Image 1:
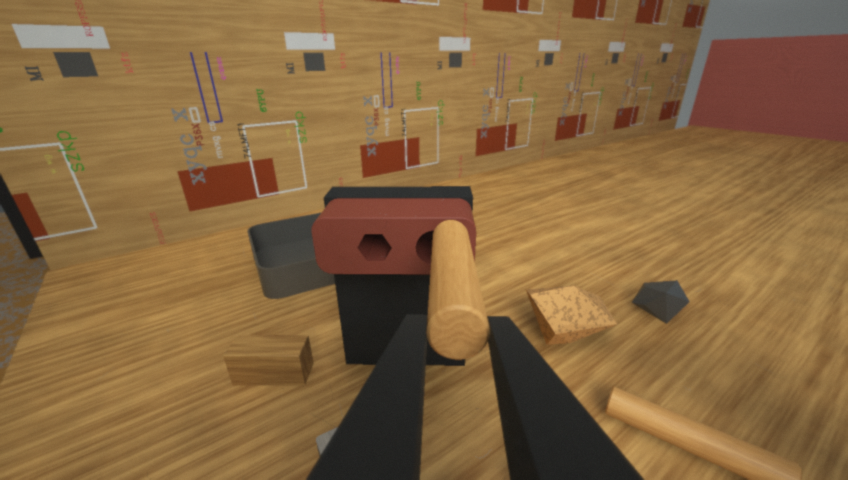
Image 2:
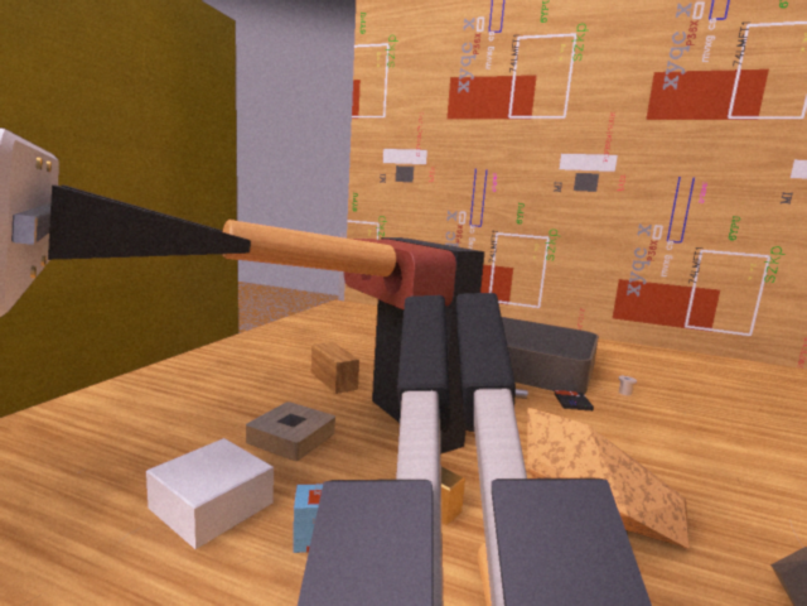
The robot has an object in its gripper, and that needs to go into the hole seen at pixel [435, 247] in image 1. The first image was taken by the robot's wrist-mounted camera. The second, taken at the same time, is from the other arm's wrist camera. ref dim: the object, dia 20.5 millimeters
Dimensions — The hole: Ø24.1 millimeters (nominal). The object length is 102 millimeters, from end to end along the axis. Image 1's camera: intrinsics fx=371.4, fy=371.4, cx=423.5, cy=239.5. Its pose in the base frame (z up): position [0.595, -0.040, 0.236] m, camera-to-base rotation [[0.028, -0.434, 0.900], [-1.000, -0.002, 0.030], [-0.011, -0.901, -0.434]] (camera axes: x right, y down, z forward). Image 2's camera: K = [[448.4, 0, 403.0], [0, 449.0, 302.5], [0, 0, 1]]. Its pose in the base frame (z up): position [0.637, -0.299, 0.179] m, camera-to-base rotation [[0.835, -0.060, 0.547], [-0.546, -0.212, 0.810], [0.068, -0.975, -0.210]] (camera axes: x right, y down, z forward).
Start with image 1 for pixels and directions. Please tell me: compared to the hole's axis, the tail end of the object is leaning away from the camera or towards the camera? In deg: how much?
7 degrees towards
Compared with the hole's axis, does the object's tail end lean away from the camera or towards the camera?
towards
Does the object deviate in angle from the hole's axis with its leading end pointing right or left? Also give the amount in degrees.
1 degree right
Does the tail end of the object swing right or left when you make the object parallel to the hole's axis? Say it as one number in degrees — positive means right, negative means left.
1
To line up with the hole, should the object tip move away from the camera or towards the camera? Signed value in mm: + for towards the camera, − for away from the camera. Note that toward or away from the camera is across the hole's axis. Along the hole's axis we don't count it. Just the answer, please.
-12.1
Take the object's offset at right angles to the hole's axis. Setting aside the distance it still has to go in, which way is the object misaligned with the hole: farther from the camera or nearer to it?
Nearer
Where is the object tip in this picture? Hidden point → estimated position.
[450, 236]
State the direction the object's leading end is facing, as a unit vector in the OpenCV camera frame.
[0.04, -0.32, 0.95]
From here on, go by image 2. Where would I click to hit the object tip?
[388, 261]
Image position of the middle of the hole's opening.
[392, 277]
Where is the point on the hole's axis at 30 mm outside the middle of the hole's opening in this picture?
[353, 278]
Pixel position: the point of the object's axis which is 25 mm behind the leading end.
[354, 256]
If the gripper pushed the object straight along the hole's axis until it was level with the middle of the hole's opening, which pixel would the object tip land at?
[400, 260]
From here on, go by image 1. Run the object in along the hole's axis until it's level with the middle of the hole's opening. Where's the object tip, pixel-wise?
[450, 229]
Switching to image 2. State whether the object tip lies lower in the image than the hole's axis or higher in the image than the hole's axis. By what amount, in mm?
10.9 mm higher
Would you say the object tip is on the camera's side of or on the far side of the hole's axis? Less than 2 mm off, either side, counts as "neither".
camera's side
